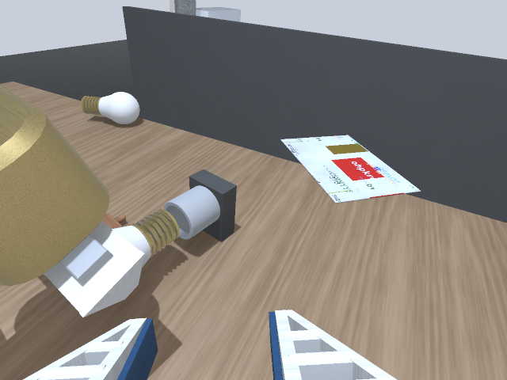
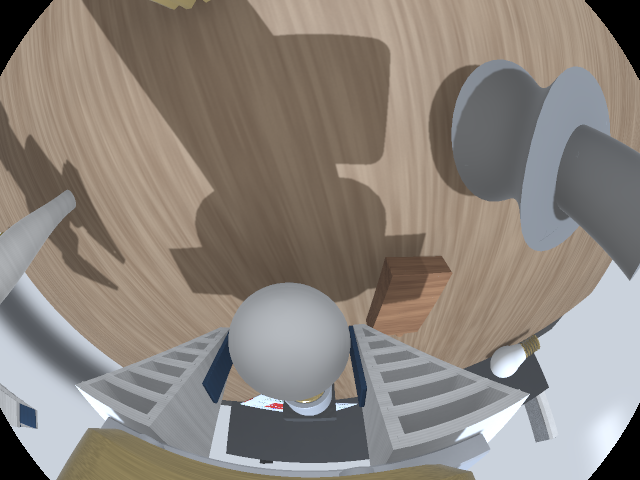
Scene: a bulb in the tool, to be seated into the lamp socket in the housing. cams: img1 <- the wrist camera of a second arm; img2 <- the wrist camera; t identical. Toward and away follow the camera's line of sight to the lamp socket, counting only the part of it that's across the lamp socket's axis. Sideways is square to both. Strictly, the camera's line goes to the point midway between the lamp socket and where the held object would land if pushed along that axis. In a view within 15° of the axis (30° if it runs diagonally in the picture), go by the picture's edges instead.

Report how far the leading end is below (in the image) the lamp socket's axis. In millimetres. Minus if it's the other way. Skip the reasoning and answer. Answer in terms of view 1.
-1.8
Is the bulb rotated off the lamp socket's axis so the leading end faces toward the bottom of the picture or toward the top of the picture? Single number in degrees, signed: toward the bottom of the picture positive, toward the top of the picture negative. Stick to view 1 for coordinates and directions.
0
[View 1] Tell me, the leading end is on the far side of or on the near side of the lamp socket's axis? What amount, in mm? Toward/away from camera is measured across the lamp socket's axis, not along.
0.9 mm to the near side
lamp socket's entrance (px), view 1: (177, 221)
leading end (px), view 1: (168, 223)
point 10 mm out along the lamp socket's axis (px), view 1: (167, 227)
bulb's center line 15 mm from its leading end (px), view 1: (152, 233)
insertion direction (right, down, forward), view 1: [0.60, -0.41, 0.69]
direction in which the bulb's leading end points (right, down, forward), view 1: [0.60, -0.41, 0.69]
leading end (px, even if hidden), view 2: (304, 383)
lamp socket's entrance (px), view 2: (304, 383)
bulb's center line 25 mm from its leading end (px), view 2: (299, 368)
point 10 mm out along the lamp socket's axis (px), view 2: (302, 378)
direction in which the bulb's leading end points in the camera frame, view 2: [0.05, 0.80, 0.60]
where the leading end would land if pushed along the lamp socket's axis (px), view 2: (305, 386)
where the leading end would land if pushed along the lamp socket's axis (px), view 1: (176, 218)
